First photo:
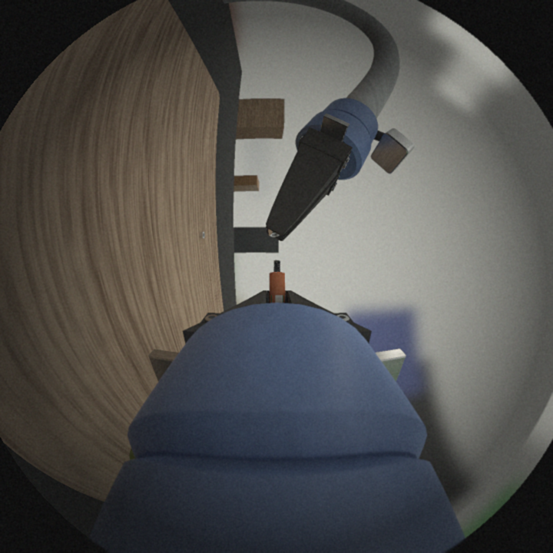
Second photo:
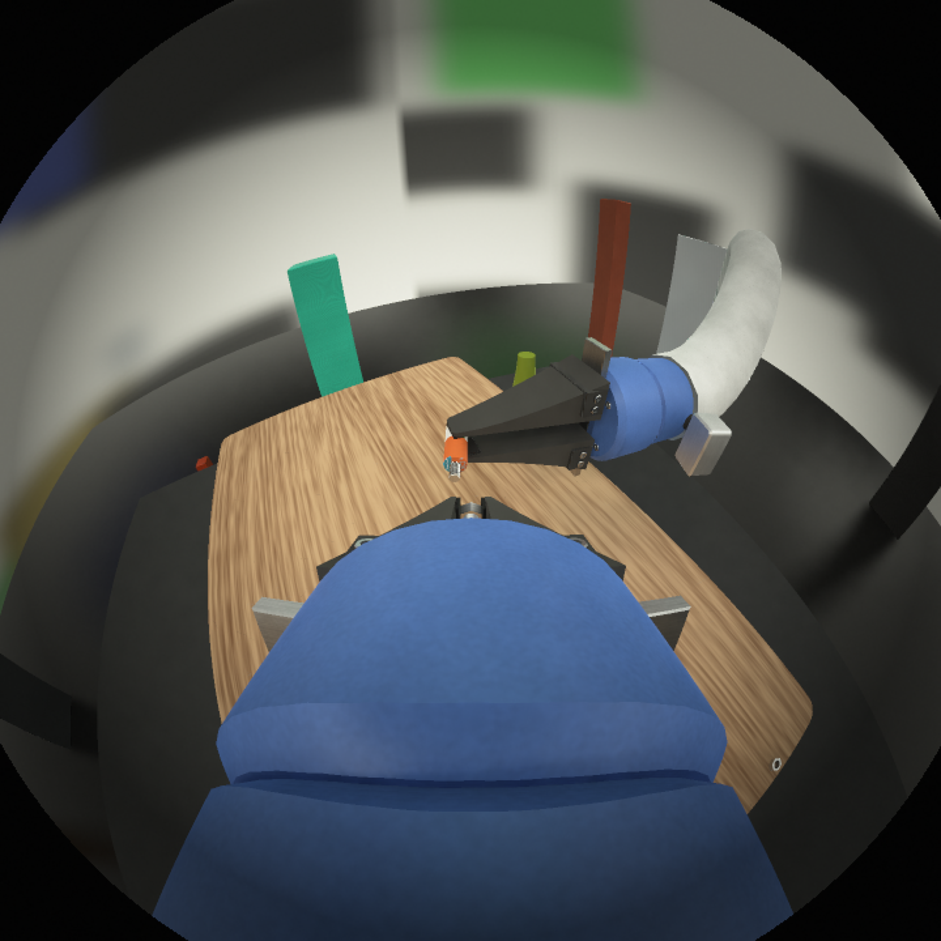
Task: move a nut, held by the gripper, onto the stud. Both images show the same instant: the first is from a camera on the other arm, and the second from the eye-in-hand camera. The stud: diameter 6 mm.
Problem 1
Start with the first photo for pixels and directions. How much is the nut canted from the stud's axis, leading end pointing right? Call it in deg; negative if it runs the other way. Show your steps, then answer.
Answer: Leading end at (275, 234)
10 mm back along its center line: (274, 223)
If it were straight, that would be at (276, 223)
The difference has a component of 1.4 px left
At about 1.25 px/mm, that's 1.4 / 1.25 = 1.1 mm
Its tail end leans asin(1.1 / 10) = 6° that way, so its leading end points right
=> 6
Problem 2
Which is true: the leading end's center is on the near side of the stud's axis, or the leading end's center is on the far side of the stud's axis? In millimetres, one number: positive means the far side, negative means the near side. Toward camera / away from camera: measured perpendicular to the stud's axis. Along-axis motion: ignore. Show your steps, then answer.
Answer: The first photo: leading end at (275, 234), stud at (277, 260)
The second photo: leading end at (470, 508), stud at (454, 478)
Let g be the gap along the axis, d the offset away from the first photo's camera, and s the offset to the right in the first photo
s ≈ -0.9 mm
In the first photo it looks 20.5 mm out along the axis: 0.98 g - 0.2 d = 20.5
In the second photo it looks 8.4 mm across the axis (right is positive): -1.0 d - 0.07 s = 8.4
Solving: g = 19.2 mm, d = -8.3 mm
=> -8.3
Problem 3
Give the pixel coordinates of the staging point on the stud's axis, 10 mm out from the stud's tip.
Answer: (277, 248)
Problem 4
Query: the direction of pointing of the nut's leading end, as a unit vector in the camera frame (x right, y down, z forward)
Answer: [0.11, 0.99, -0.09]
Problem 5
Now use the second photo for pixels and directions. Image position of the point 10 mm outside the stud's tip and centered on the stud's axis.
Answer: (453, 492)
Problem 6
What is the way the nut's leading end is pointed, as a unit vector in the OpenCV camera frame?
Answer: [0.00, -0.79, 0.62]
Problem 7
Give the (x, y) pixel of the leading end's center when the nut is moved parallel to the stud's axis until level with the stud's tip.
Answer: (470, 479)
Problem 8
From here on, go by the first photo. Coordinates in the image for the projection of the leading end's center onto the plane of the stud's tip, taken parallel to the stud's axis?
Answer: (275, 258)
